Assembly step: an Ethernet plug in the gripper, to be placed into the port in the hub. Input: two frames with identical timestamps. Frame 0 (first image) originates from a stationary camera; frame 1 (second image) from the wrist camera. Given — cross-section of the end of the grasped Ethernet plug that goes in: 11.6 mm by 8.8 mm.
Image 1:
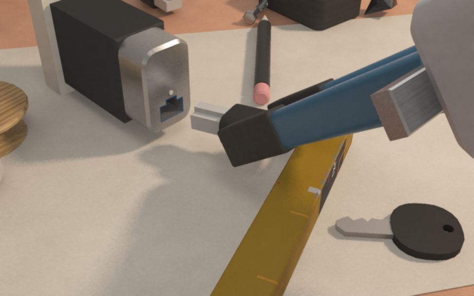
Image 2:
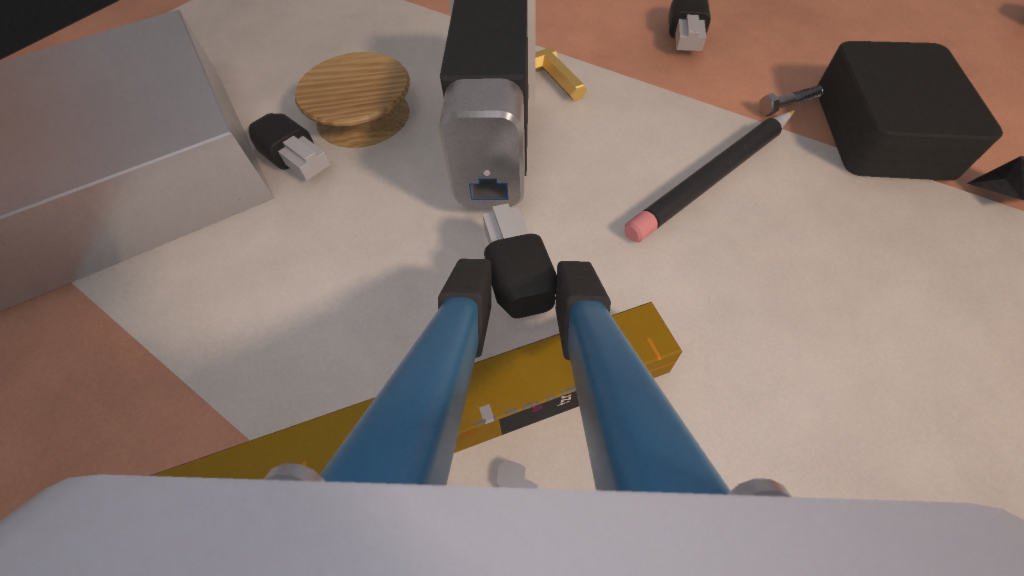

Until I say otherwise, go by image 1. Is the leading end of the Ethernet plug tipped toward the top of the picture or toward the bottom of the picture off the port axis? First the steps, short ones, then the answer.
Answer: Leading end at (197, 115)
10 mm back along its center line: (218, 120)
If it were straight, that would be at (214, 125)
The difference has a component of 6.3 px toward the top of the picture
At about 2.42 px/mm, that's 6.3 / 2.42 = 2.6 mm
Its tail end leans asin(2.6 / 10) = 15° that way, so its leading end points toward the bottom of the picture
Final answer: down
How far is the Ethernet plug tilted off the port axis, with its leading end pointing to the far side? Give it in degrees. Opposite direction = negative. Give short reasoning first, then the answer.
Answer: Leading end at (197, 115)
10 mm back along its center line: (218, 120)
If it were straight, that would be at (214, 125)
The difference has a component of 2.1 px to the far side
At about 1.46 px/mm, that's 2.1 / 1.46 = 1.4 mm
Its tail end leans asin(1.4 / 10) = 8° that way, so its leading end points to the near side
Final answer: -8
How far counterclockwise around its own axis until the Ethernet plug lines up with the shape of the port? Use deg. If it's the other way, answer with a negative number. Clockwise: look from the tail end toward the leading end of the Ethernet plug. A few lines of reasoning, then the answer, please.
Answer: Across its leading end, its midline runs from (197, 106) to (198, 124)
Matched to the port, that would run from (196, 106) to (198, 124)
So it's rolled about 2° clockwise
Final answer: +2
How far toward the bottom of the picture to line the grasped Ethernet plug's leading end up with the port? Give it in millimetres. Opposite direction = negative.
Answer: +3.5
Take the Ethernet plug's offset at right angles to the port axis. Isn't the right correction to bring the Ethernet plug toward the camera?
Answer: Yes
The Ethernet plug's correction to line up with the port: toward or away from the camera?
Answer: Toward
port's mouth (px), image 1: (171, 109)
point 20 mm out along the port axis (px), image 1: (203, 128)
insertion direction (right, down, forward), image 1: [-0.71, -0.43, 0.56]
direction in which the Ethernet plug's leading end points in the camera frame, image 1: [-0.88, -0.23, 0.41]
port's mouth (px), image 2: (488, 191)
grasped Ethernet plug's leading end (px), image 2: (500, 217)
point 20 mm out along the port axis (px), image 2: (485, 238)
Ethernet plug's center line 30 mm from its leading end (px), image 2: (526, 288)
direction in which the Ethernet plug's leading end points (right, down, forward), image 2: [-0.26, -0.76, 0.59]
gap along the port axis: 11.6 mm
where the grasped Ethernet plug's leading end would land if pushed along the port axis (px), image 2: (502, 190)
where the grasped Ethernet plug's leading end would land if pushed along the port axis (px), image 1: (179, 104)
